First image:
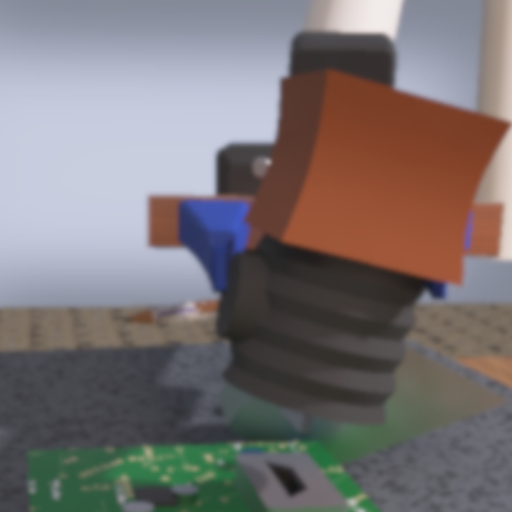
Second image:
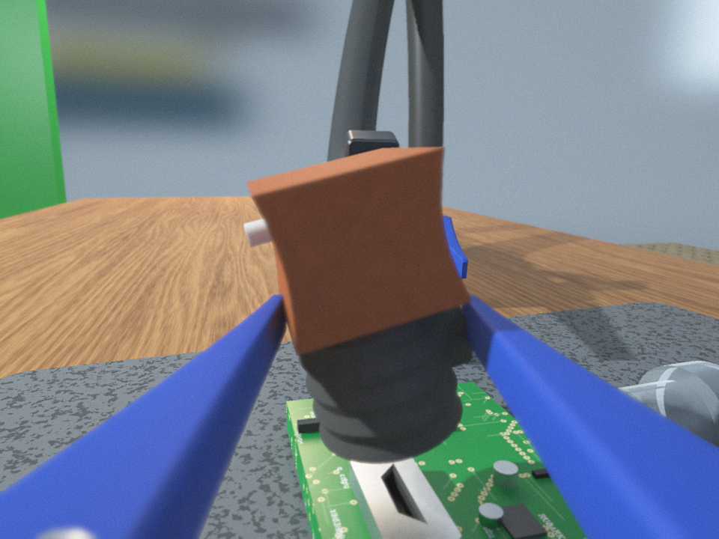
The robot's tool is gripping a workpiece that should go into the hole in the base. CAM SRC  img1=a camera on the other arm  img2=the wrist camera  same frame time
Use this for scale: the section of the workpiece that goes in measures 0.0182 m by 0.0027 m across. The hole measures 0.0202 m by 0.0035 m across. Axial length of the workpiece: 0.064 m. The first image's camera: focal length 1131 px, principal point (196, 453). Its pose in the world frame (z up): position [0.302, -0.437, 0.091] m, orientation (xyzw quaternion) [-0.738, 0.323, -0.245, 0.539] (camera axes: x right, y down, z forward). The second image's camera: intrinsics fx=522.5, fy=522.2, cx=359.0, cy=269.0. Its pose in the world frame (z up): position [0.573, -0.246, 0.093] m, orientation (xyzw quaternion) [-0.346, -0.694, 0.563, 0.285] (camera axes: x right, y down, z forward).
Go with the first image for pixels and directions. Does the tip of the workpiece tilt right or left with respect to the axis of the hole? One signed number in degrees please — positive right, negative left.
-13
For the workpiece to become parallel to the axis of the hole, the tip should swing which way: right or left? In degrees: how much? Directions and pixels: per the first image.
13° right
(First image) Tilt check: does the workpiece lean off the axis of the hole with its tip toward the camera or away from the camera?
Toward
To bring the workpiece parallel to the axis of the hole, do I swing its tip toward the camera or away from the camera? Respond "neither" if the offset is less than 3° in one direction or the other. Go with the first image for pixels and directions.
Away
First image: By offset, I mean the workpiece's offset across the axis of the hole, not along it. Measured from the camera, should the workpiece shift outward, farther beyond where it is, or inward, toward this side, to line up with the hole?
Outward
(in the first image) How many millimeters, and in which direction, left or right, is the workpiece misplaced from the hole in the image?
1.1 mm, right
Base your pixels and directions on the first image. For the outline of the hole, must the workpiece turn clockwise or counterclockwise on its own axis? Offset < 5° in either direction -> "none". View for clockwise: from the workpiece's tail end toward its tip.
none
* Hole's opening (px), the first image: (288, 478)
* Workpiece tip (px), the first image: (295, 423)
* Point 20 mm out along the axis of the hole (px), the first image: (292, 384)
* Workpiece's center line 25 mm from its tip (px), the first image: (330, 301)
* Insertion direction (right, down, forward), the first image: [-0.01, 0.95, 0.30]
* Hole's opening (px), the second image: (399, 492)
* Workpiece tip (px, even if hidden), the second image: (394, 434)
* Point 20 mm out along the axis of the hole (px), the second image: (400, 413)
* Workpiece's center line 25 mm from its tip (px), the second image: (371, 339)
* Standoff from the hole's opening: 12.9 mm
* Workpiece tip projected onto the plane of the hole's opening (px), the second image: (393, 483)
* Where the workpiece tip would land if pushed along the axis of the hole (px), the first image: (293, 484)
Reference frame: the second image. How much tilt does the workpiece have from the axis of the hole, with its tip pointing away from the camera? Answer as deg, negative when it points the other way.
5
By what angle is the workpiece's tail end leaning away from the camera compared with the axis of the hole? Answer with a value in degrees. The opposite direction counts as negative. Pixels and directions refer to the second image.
-5
